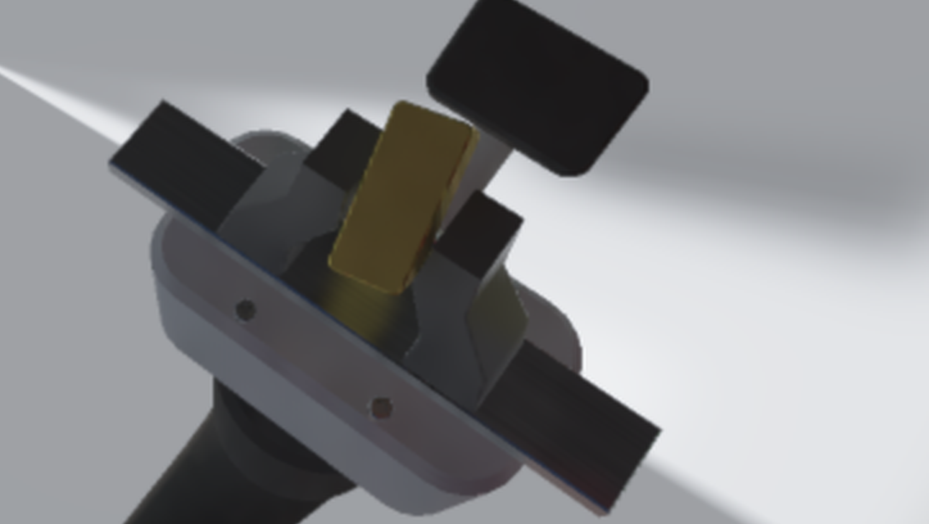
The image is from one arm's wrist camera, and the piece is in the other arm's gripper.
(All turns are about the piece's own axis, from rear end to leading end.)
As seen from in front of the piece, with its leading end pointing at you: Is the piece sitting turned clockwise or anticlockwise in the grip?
anticlockwise
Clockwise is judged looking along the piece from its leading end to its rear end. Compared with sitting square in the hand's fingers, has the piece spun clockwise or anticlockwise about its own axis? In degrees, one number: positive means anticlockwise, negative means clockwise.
11
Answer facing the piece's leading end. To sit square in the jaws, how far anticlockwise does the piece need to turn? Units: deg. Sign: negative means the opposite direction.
-11
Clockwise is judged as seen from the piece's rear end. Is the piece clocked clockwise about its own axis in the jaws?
yes
